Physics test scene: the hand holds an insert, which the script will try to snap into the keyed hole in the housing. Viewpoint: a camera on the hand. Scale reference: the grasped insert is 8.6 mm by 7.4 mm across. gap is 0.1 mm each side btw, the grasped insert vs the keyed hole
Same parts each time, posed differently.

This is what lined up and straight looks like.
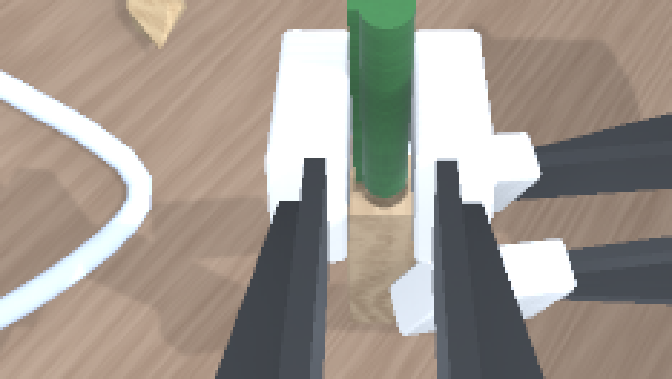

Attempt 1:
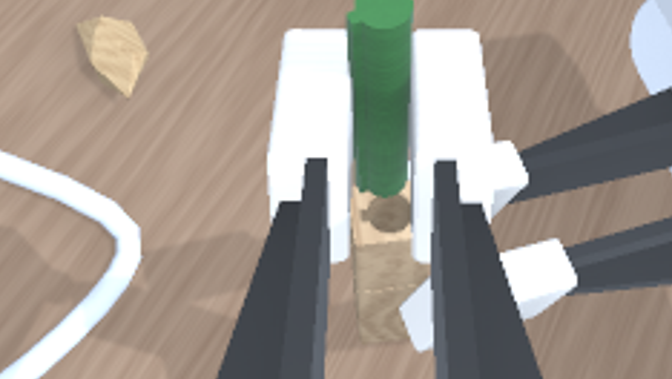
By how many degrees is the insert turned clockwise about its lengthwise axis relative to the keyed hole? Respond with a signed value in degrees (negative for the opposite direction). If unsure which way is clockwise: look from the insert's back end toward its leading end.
-19
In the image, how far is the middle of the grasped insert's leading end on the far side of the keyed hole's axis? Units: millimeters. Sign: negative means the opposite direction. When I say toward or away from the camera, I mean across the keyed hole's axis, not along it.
+1
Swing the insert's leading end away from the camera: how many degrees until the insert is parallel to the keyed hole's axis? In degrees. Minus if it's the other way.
0
